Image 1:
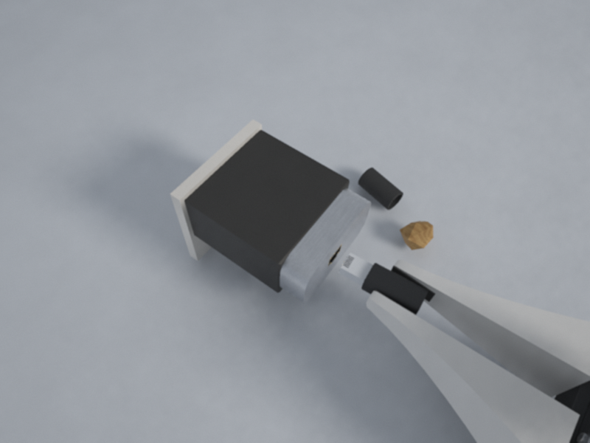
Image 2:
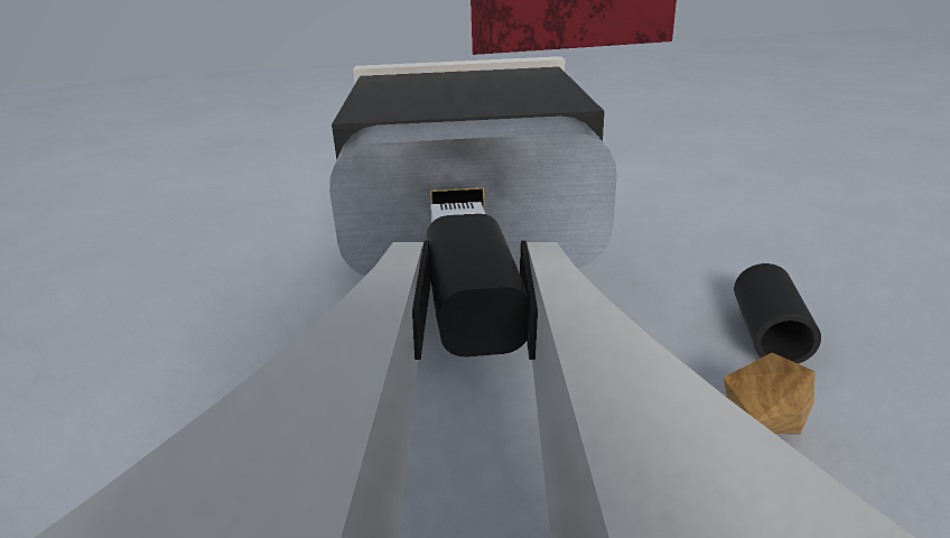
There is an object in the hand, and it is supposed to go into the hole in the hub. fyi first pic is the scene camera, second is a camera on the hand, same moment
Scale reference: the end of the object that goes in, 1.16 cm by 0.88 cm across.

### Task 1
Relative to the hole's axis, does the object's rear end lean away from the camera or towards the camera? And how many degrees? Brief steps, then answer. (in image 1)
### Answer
If it were straight, the object would be seen about 81° from end-on
It's seen about 83° from end-on
Its rear end leans 83 - 81 = 2° away from the camera, so its leading end points towards the camera
Answer: Away, 2°
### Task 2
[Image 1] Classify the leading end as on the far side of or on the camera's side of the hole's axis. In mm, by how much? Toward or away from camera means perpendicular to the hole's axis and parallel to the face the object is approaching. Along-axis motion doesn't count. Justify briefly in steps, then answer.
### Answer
Image 1: leading end at (344,262), hole at (334,255)
Image 2: leading end at (456,215), hole at (457,204)
Let g be the gap along the axis, d the offset away from image 1's camera, and s the offset downward in image 1
s ≈ 0.7 mm
In image 1 it looks 6.7 mm out along the axis: 0.98 g + 0.18 d = 6.7
In image 2 it looks 2.6 mm out along the axis: 0.37 g + 0.84 d + 0.41 s = 2.6
Solving: g = 6.9 mm, d = -0.3 mm
Answer: Camera's side, 0.3 mm
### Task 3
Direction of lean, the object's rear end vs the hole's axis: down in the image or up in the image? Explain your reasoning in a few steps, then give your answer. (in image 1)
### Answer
Leading end at (344,262)
30 mm back along its center line: (392,288)
If it were straight, that would be at (390,292)
The difference has a component of 3.8 px up in the image
At about 1.82 px/mm, that's 3.8 / 1.82 = 2.1 mm
Its rear end leans asin(2.1 / 30) = 4° that way, so its leading end points down in the image
Answer: Up
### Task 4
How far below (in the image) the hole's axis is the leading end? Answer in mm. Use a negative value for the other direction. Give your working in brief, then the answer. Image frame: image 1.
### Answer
Leading end at (344,262), hole at (334,255)
Gap along the axis ≈ 6.8 mm
Pushed straight in, it lands at (334,256)
Its miss has a component of 1.2 px down in the image
Scale that way ≈ 1.75 px/mm
Offset = 1.2 / 1.75 = 0.7 mm
Answer: 0.7
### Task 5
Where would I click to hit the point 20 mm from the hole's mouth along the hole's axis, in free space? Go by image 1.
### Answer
(364,274)
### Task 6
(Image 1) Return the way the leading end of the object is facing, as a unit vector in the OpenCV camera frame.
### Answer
[-0.85, -0.45, 0.25]
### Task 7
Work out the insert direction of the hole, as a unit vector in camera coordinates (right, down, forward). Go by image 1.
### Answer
[-0.81, -0.51, 0.29]
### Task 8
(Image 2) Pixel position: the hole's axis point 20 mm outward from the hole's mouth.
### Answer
(460,238)
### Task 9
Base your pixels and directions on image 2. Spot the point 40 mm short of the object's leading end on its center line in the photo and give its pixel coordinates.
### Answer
(479,301)
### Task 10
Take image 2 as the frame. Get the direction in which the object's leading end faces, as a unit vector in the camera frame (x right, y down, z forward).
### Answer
[-0.13, -0.46, 0.88]
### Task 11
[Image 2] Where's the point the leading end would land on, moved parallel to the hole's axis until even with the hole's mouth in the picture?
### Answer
(455,205)
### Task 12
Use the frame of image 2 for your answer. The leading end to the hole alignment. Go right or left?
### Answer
Right
